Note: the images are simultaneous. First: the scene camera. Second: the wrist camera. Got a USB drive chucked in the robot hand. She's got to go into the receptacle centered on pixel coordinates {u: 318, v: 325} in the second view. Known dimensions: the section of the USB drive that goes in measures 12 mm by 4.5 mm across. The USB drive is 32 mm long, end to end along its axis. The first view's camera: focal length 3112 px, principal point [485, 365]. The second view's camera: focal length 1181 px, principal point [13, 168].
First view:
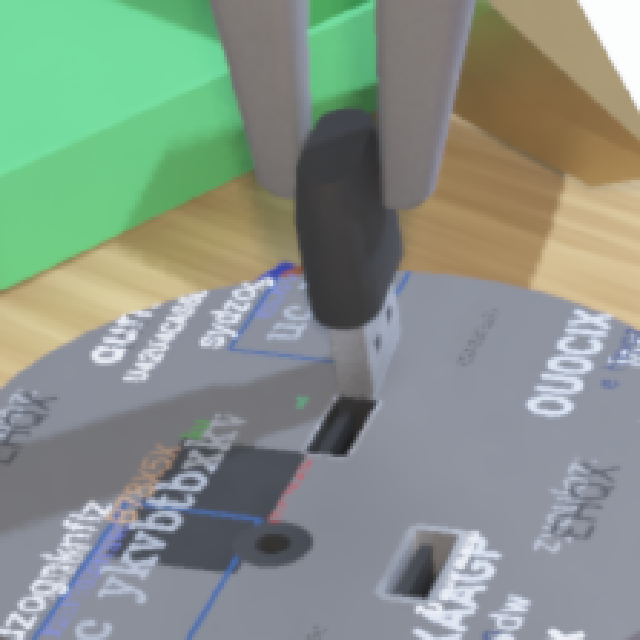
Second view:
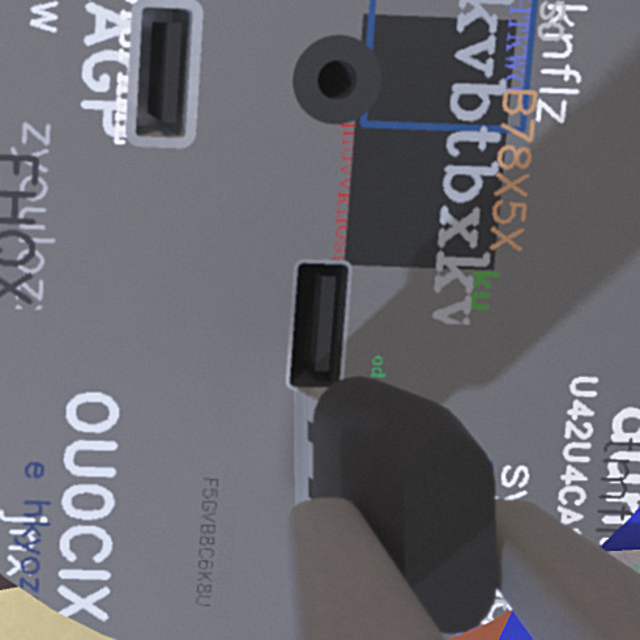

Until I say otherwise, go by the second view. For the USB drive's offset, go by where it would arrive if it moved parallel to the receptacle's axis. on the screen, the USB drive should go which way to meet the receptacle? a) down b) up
b

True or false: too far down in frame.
True

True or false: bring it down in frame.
False

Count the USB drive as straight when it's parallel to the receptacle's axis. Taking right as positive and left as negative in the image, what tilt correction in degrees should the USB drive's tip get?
2°

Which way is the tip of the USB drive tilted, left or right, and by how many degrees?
Left, 2 degrees

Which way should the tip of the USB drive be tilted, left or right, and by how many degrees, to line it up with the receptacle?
Right, 2 degrees

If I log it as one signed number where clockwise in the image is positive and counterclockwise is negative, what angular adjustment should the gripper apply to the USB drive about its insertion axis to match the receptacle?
2°

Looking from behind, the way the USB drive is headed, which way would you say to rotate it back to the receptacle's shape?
Clockwise.

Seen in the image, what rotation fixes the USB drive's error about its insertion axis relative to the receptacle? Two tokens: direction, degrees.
clockwise 2

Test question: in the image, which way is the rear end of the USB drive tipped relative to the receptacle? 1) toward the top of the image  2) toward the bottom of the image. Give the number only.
1
